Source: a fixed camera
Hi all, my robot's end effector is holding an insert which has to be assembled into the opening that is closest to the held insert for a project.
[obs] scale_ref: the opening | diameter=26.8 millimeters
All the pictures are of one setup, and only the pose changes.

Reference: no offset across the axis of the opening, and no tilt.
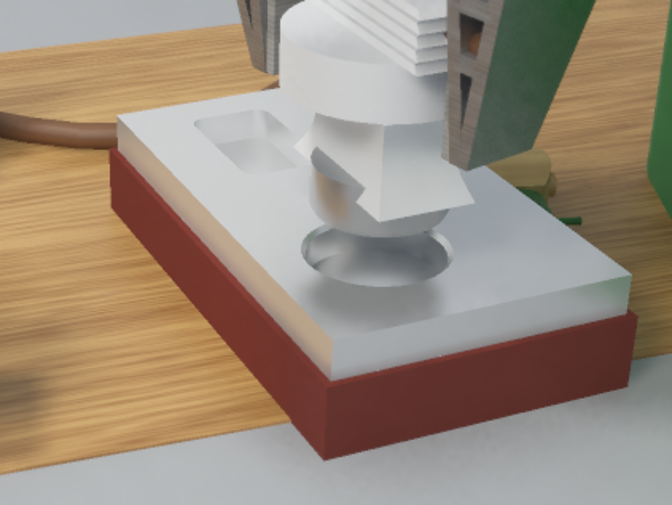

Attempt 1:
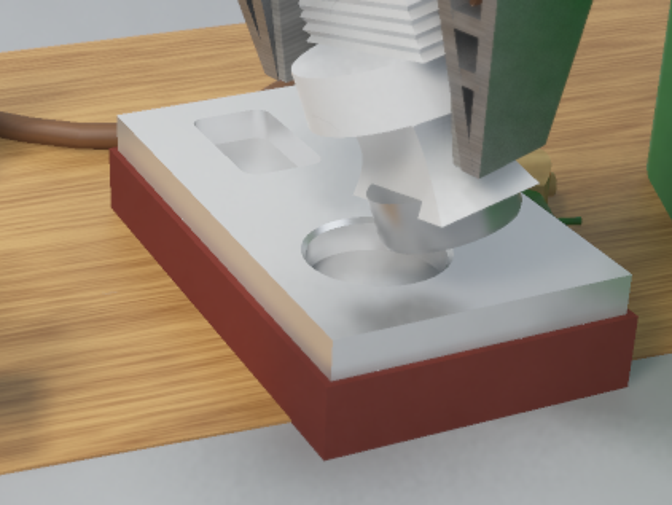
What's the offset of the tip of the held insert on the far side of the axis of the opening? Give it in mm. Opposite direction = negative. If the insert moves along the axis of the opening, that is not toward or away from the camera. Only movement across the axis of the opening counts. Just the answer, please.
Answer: -11.4

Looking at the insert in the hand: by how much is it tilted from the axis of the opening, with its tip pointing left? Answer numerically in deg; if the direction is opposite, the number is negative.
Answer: -19

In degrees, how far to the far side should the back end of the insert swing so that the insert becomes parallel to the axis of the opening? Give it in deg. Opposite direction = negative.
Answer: -7

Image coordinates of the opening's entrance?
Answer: [376, 250]

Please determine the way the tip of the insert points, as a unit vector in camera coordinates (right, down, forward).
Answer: [0.32, 0.88, 0.36]

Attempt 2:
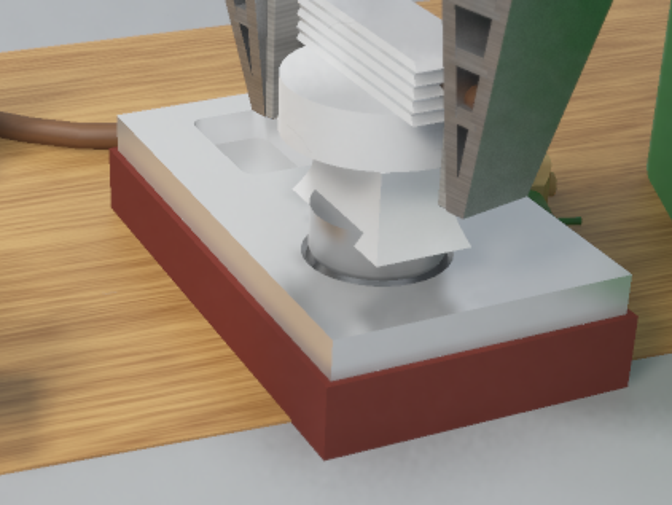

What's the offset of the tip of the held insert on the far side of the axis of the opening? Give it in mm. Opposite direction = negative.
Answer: -0.1

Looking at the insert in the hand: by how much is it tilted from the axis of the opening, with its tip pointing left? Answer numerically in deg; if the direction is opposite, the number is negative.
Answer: 0

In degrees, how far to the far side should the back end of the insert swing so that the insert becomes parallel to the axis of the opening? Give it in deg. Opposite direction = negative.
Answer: 0

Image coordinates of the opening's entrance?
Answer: [376, 250]

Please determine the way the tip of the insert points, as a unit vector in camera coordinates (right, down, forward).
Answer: [0.02, 0.85, 0.52]

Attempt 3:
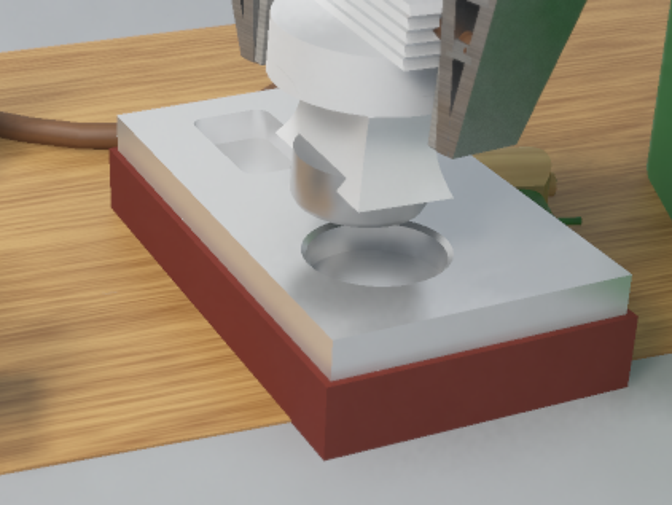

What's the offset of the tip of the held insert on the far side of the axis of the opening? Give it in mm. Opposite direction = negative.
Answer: +3.4

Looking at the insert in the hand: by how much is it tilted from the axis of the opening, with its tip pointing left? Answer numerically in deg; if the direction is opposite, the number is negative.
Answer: +3

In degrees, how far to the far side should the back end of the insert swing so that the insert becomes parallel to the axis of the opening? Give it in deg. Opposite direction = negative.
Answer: +1

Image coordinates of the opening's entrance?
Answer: [376, 250]

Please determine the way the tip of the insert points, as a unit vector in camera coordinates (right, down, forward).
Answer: [-0.04, 0.84, 0.54]

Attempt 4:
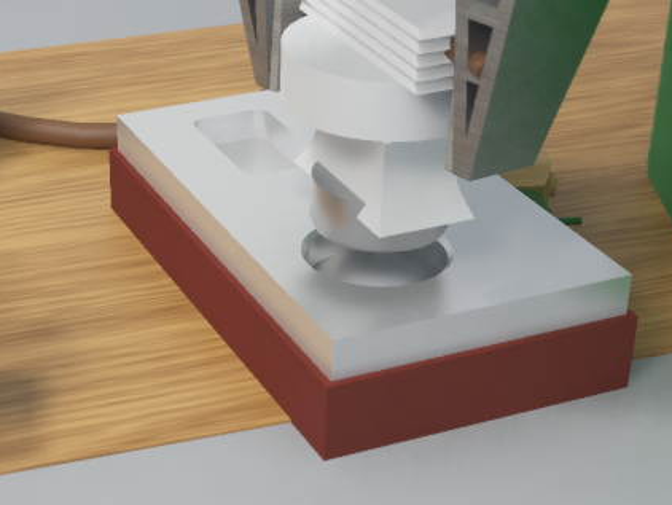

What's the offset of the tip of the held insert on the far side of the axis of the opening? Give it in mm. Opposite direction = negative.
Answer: +0.3

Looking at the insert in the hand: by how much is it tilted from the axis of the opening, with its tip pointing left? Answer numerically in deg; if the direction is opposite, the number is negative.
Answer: 0

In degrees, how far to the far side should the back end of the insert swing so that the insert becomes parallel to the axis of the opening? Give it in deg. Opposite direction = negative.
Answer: 0

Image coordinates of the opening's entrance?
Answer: [376, 250]

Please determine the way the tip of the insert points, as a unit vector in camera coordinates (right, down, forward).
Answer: [0.01, 0.85, 0.53]

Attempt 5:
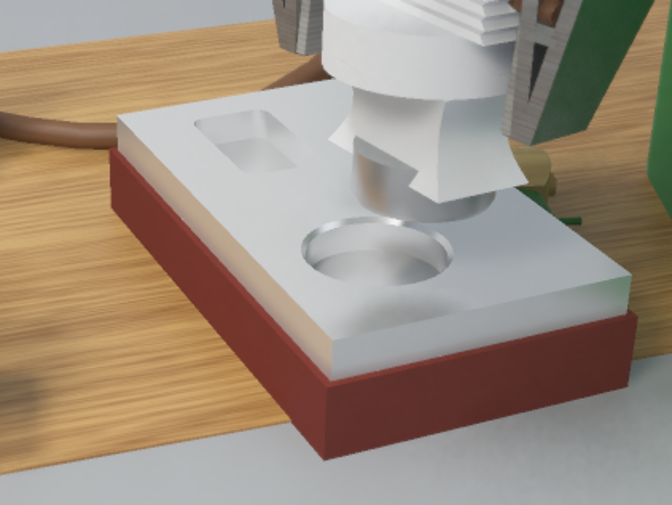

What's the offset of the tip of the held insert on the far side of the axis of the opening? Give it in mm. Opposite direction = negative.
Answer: -5.4

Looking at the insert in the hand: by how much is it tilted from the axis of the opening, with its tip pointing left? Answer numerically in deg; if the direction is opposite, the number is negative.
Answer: 0

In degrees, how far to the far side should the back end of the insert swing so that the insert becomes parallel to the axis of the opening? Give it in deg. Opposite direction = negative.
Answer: -3

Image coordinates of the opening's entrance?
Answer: [376, 250]

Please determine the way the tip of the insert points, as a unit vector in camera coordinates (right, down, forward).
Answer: [0.01, 0.88, 0.47]

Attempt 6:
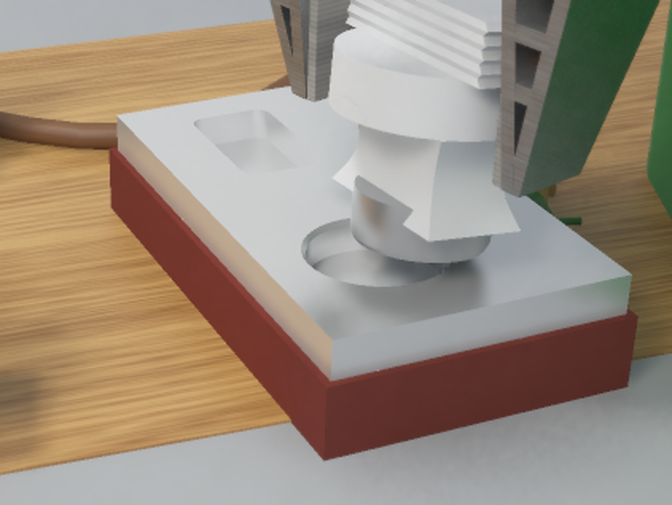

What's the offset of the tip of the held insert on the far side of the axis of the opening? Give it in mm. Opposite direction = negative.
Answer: -2.6

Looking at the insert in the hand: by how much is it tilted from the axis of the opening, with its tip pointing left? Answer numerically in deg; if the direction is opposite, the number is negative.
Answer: +3

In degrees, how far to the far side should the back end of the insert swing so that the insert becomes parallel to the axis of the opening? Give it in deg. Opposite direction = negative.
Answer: -7

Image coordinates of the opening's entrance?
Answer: [376, 250]

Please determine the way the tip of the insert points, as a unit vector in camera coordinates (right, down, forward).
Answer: [-0.05, 0.90, 0.43]

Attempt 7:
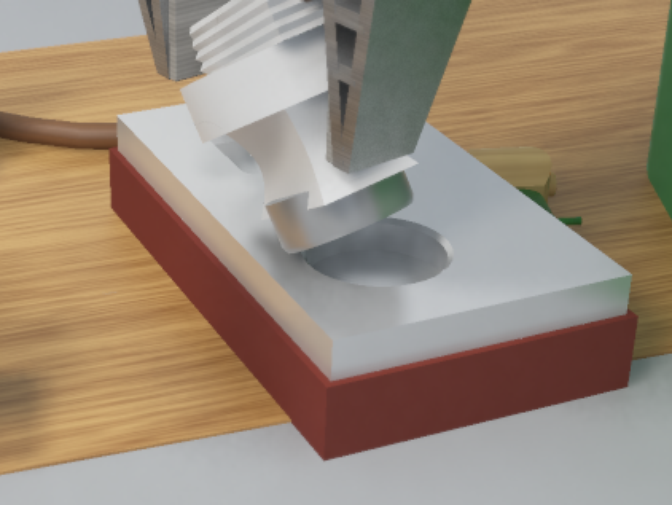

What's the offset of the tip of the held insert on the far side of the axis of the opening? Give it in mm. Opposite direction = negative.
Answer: -4.3

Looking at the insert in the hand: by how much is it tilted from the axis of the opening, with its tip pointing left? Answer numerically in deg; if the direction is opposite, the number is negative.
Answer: -25

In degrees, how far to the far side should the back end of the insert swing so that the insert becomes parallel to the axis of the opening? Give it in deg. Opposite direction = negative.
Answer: -21

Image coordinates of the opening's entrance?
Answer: [376, 250]

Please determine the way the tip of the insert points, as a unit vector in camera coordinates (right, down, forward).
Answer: [0.39, 0.91, 0.12]
